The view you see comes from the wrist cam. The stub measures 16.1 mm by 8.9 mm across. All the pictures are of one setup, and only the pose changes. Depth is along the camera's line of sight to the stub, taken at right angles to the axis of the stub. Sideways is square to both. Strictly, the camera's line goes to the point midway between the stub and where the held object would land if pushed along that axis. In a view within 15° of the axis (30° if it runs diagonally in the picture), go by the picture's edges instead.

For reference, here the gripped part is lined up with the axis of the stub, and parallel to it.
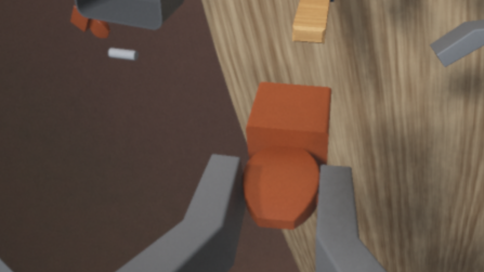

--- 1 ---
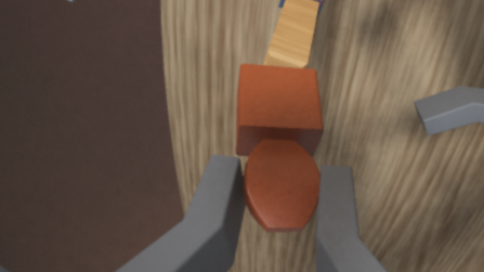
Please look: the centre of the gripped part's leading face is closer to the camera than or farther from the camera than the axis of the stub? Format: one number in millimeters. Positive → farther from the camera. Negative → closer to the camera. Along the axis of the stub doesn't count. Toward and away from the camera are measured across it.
-0.3
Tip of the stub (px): (284, 67)

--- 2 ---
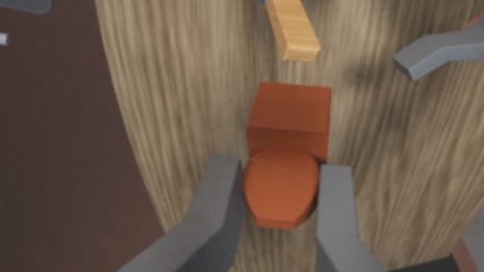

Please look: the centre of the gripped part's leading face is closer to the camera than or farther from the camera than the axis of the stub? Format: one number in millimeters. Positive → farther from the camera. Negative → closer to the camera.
-5.4
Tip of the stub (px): (302, 56)

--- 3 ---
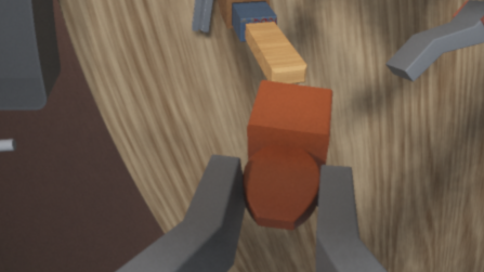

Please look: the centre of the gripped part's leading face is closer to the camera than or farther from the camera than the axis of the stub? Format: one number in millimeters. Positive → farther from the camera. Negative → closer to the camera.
-4.5
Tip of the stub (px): (290, 77)

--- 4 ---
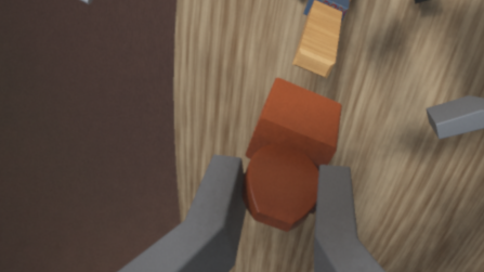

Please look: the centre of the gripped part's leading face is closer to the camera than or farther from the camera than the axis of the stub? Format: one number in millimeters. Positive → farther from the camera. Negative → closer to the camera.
7.6
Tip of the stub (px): (313, 65)

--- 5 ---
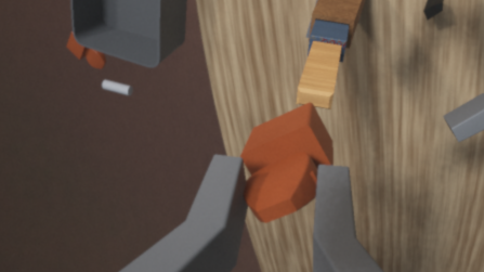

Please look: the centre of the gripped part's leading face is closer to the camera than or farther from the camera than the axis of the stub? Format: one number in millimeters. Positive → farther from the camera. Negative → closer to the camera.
3.5
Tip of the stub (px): (314, 100)

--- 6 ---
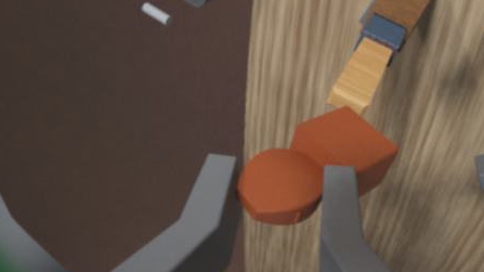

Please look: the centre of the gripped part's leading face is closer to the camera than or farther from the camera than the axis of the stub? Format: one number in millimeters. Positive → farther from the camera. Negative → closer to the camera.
1.7
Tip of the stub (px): (346, 105)

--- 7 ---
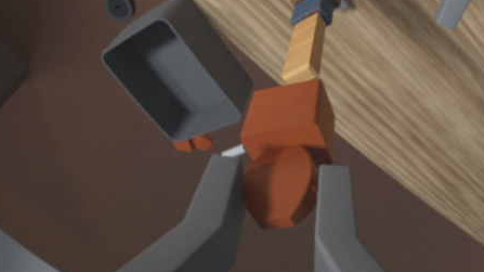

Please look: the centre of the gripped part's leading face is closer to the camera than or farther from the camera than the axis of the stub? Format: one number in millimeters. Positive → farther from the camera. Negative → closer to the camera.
-13.8
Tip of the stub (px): (299, 78)
